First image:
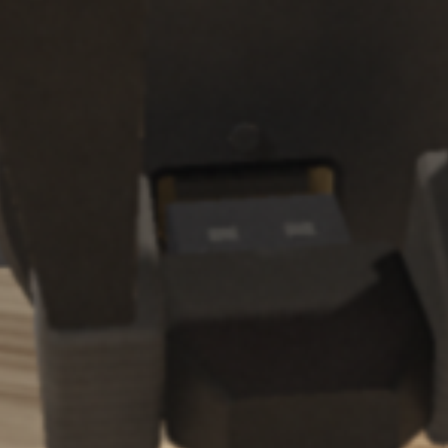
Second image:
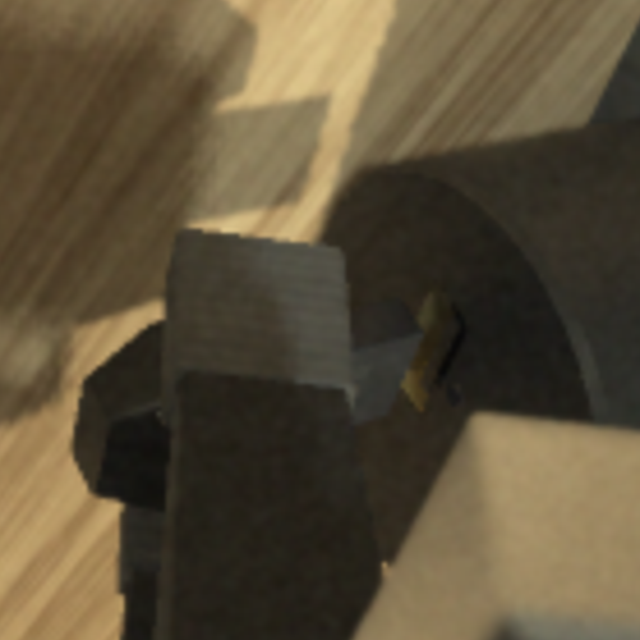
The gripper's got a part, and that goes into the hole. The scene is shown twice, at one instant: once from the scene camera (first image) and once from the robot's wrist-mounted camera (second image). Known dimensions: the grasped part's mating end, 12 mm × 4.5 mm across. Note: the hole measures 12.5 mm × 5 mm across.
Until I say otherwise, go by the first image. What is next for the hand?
It's lined up and straight, so push it straight in.

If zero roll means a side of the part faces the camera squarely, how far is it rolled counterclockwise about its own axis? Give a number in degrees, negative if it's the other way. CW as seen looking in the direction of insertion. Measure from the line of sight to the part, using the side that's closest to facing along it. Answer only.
-15
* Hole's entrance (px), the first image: (245, 203)
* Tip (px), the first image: (250, 225)
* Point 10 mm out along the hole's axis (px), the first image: (263, 266)
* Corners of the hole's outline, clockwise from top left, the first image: (157, 177), (331, 167), (331, 229), (159, 240)
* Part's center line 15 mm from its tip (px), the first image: (280, 323)
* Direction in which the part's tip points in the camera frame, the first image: [-0.08, -0.43, 0.90]
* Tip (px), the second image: (394, 357)
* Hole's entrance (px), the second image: (425, 350)
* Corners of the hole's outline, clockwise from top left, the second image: (432, 284), (462, 325), (419, 413), (393, 372)
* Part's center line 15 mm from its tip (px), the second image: (247, 396)
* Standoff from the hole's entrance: 0.0033 m
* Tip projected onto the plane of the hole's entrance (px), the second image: (425, 349)
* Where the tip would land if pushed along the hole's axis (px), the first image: (244, 205)
